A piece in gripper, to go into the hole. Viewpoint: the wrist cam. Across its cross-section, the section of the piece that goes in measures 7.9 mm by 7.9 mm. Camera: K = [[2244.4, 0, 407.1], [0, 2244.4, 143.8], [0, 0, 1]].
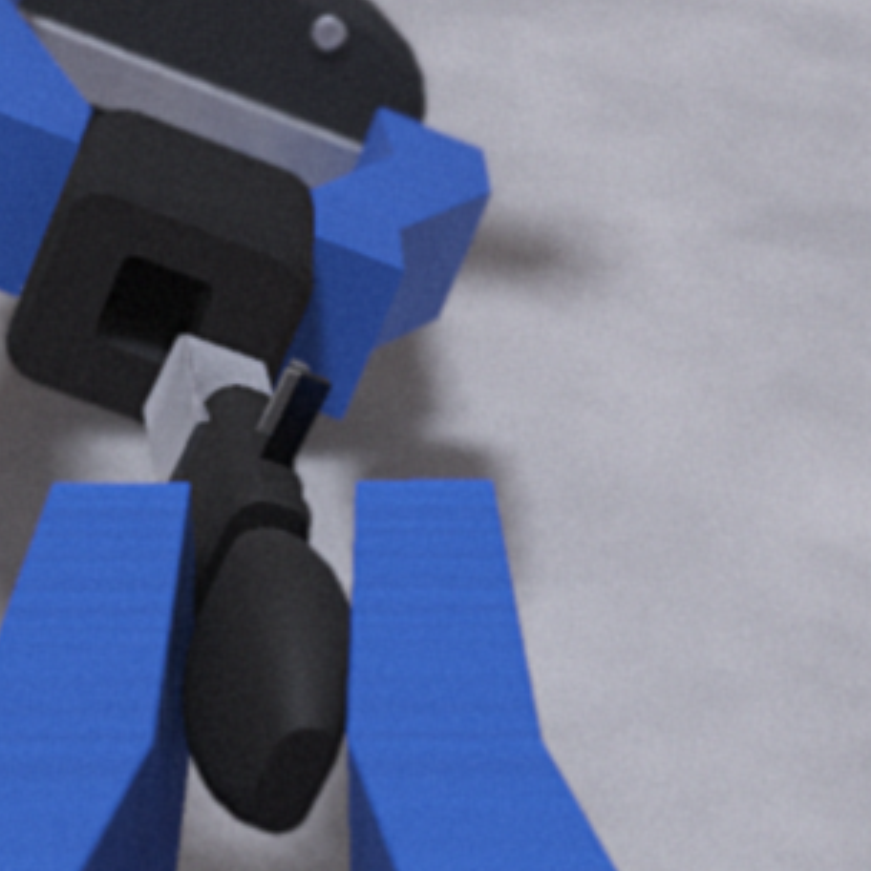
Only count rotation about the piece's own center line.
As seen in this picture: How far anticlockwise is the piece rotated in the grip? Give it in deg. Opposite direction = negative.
-27
